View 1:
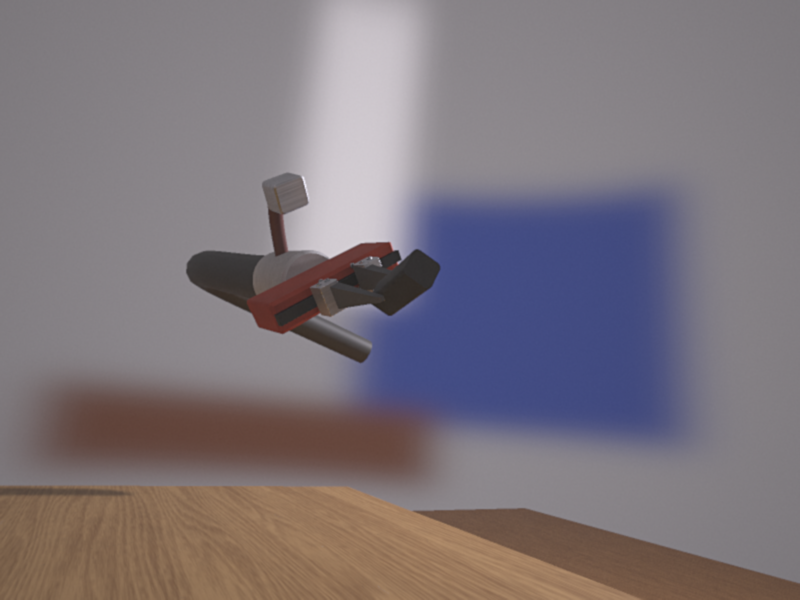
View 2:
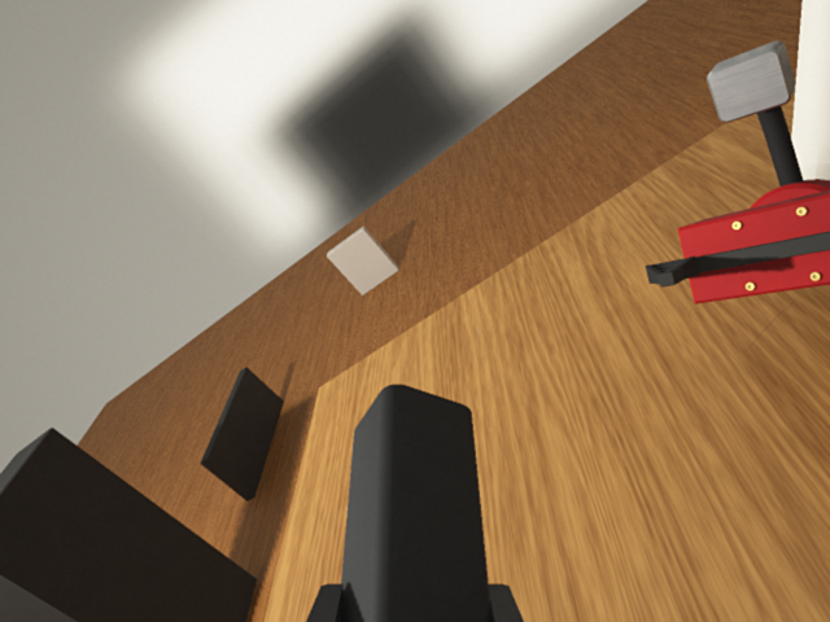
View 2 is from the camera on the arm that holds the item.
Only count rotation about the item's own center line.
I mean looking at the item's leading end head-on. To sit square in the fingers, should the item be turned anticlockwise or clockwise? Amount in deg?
26° clockwise
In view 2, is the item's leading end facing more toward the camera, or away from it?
away
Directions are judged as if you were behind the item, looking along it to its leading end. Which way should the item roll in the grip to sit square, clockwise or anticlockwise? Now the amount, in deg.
26° anticlockwise
